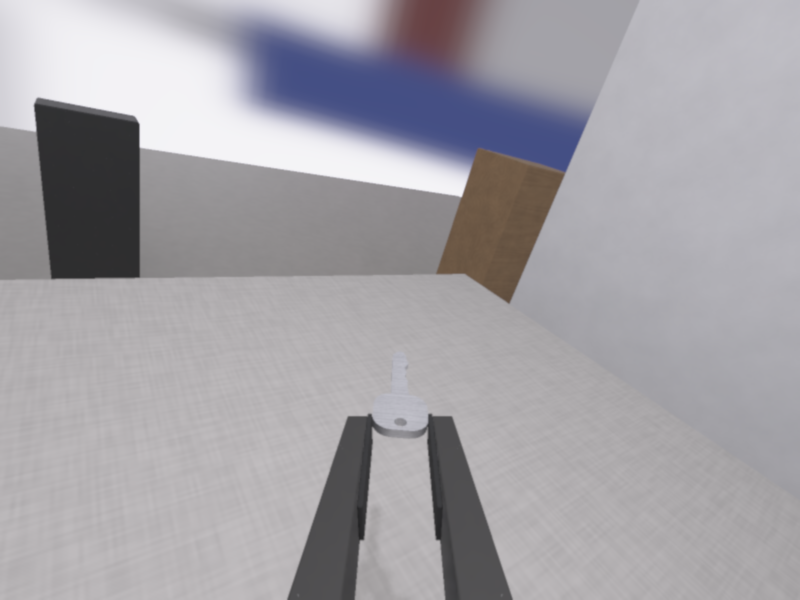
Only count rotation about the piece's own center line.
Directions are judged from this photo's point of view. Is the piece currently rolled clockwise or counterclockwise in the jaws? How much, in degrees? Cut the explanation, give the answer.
Clockwise, 6°
